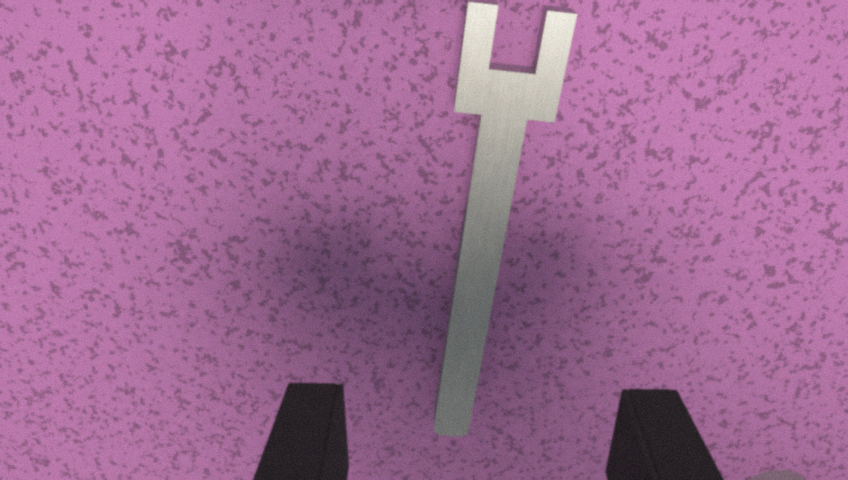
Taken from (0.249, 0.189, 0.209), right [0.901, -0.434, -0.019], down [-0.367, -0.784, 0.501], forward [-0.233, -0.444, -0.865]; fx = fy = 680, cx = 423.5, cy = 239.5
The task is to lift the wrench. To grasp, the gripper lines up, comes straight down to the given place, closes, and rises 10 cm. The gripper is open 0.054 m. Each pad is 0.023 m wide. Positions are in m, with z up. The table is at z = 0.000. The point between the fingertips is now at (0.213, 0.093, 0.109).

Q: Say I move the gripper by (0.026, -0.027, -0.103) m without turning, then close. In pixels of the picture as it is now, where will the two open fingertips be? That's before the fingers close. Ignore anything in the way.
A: (487, 234) and (645, 237)

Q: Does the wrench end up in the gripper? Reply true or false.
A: false
